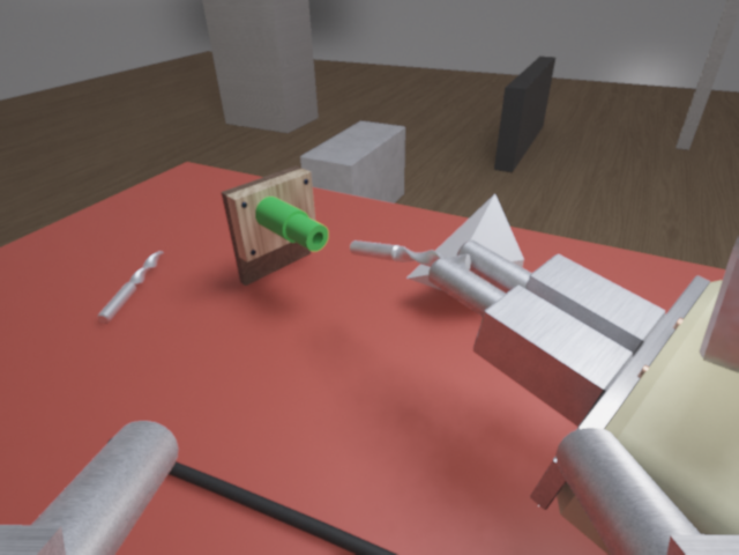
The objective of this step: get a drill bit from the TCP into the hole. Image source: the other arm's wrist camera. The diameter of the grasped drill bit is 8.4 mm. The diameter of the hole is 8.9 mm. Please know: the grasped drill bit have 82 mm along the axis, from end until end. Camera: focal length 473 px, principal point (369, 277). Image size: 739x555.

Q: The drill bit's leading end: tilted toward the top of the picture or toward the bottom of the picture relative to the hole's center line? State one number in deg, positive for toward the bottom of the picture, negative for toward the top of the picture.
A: 12
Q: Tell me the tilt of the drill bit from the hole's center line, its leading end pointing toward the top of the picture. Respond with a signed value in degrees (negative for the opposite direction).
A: -12
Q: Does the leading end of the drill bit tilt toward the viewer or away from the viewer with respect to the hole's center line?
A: Away
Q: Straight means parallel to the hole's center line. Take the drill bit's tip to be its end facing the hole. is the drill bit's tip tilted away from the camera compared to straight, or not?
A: yes
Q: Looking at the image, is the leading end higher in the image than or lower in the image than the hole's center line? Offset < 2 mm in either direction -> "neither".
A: Higher
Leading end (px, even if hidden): (354, 247)
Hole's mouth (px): (317, 238)
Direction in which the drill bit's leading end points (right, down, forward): [-0.65, -0.13, 0.75]
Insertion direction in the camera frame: [-0.70, -0.39, 0.59]
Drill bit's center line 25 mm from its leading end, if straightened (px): (385, 263)
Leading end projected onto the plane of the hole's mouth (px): (324, 232)
